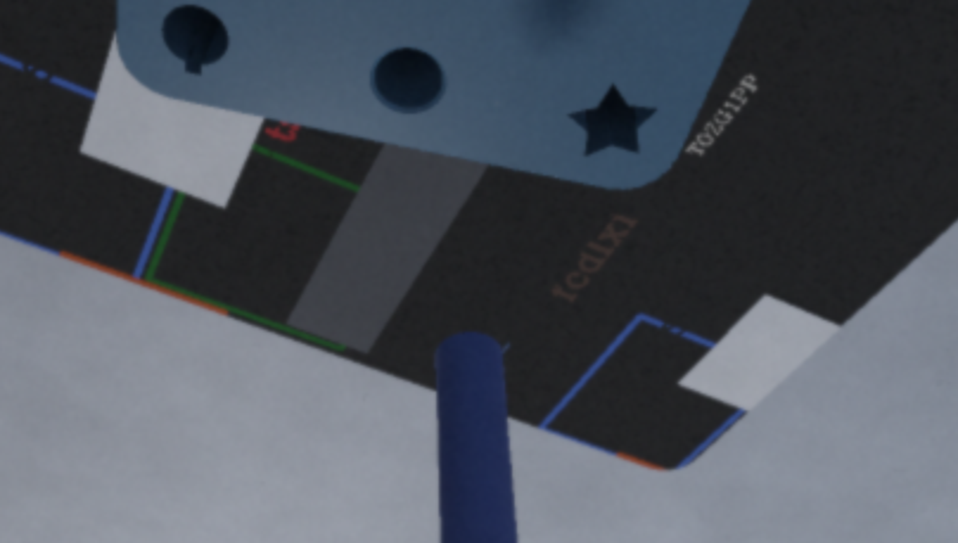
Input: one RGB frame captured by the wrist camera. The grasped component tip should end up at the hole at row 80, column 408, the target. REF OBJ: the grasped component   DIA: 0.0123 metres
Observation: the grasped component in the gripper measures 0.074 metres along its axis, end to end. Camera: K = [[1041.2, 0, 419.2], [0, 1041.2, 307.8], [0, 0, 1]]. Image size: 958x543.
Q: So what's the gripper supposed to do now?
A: Tilt the grasped component's back end 4 degrees to the left, pivoting on its tip. Shift the grasped component 15 mm to the left and 30 mm nearer to the camera. Then slide it straight in.
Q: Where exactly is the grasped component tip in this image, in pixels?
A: (468, 350)
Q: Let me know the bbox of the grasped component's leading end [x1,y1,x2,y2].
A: [441, 332, 495, 368]
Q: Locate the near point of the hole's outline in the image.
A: (409, 50)
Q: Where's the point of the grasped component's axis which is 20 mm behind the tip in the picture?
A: (473, 436)
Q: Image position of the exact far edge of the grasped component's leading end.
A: (466, 368)
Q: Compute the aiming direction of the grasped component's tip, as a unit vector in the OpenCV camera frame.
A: [-0.01, -0.71, 0.70]
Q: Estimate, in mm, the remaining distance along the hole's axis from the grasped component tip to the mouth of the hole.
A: 42 mm
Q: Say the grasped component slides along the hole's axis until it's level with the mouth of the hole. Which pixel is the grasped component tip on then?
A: (472, 208)
